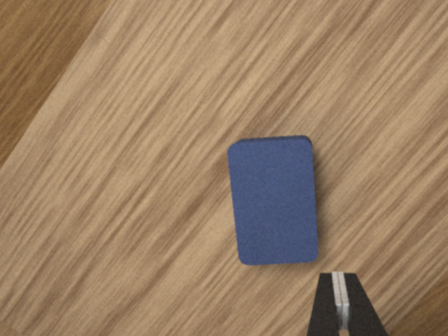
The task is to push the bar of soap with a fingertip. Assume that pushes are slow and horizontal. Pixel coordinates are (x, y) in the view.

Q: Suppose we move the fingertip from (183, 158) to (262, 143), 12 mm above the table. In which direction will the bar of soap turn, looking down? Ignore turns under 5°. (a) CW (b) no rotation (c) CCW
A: a
